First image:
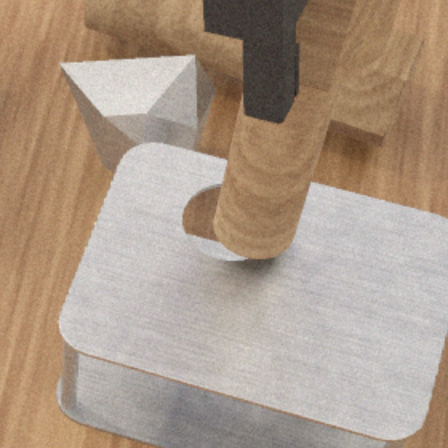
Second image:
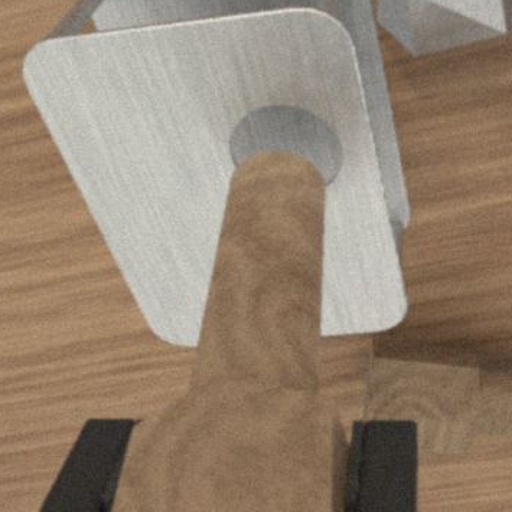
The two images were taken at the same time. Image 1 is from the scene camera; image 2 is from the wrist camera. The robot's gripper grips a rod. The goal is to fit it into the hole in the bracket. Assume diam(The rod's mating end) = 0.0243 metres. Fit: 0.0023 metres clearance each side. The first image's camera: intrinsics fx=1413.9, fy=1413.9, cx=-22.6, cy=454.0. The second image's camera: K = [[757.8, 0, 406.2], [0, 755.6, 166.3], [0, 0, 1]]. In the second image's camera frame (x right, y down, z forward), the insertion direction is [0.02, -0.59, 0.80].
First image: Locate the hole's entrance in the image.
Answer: (229, 221)

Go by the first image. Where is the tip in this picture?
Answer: (254, 227)

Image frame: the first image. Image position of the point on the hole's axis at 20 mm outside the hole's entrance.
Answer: (238, 180)

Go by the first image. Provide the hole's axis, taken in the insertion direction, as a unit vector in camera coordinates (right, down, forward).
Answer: [0.03, 0.45, 0.89]

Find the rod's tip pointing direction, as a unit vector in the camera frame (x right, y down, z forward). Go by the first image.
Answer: [-0.01, 0.52, 0.85]

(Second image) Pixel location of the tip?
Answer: (277, 189)

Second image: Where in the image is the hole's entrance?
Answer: (286, 153)

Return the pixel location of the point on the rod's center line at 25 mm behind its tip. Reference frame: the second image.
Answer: (270, 256)

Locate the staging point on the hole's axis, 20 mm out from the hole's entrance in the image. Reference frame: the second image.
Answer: (273, 202)

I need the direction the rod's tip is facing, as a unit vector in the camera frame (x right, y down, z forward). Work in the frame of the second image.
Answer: [-0.07, -0.59, 0.80]

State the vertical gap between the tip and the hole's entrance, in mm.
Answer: 5

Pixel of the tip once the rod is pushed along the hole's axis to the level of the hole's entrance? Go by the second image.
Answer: (280, 178)

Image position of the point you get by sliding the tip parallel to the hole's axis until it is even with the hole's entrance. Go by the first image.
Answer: (251, 236)

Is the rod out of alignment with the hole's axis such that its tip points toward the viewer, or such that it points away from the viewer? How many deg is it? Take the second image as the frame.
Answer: 1 degree away

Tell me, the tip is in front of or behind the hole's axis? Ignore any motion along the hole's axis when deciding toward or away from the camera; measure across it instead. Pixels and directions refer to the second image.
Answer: behind

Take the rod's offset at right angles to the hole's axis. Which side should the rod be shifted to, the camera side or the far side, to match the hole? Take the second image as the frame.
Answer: The camera side, 9 mm.

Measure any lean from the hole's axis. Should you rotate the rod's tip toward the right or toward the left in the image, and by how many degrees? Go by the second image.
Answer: Toward the right, 5°

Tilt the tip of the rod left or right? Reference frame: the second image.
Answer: Right

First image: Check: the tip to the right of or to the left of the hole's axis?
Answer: right

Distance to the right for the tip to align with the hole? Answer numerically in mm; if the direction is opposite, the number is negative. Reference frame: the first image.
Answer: -7
